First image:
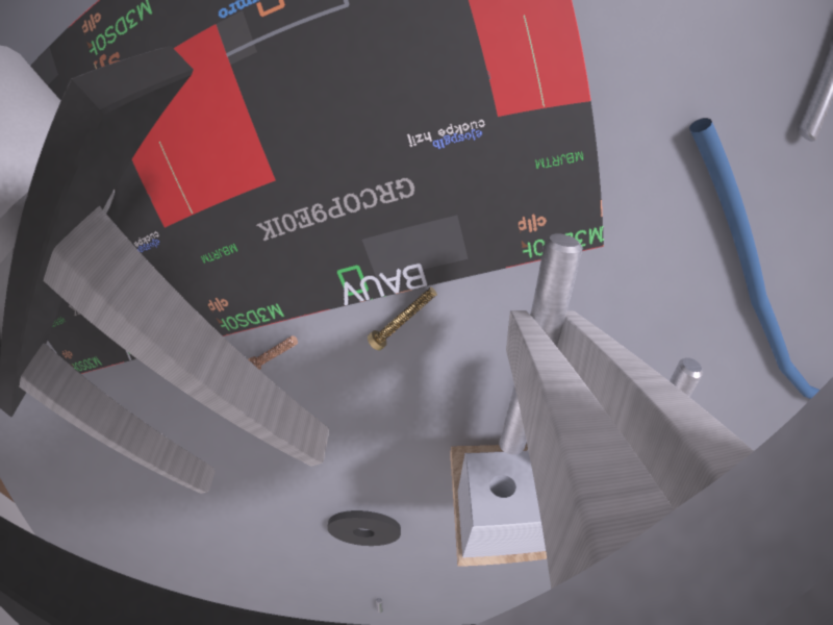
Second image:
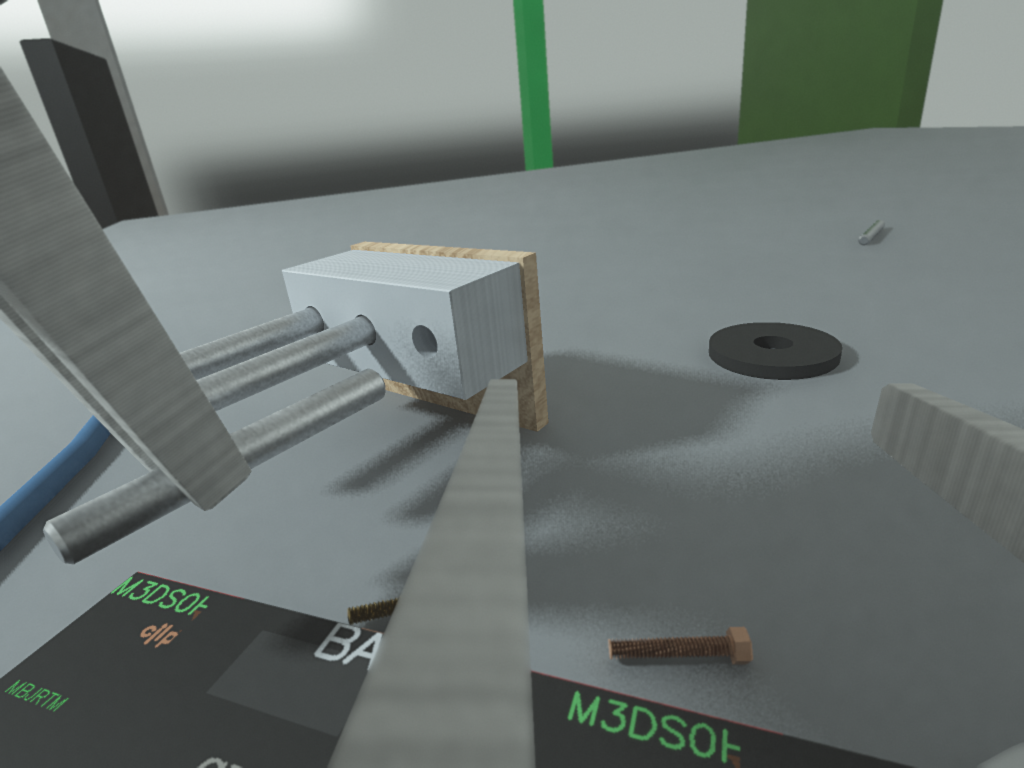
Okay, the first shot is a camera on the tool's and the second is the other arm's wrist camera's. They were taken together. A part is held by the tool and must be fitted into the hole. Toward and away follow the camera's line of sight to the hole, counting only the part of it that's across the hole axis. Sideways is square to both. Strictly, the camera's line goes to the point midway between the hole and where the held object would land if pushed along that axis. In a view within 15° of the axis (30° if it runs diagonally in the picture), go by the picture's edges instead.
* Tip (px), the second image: x=376, y=382
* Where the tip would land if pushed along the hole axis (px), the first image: x=501, y=475
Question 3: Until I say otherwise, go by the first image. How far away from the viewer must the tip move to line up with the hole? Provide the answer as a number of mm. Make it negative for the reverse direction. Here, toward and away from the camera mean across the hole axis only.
-3.6
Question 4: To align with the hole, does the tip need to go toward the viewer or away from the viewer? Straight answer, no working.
Toward
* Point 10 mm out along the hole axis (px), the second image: x=391, y=357
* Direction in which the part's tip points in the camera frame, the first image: [-0.01, 0.82, 0.58]
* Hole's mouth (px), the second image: x=424, y=341
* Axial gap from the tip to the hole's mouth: 15.1 mm
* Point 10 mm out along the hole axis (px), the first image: x=509, y=467
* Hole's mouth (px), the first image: x=502, y=486
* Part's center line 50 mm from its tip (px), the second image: x=122, y=511
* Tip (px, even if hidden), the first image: x=511, y=445
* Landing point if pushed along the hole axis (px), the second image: x=426, y=357
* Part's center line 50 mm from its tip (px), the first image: x=555, y=283
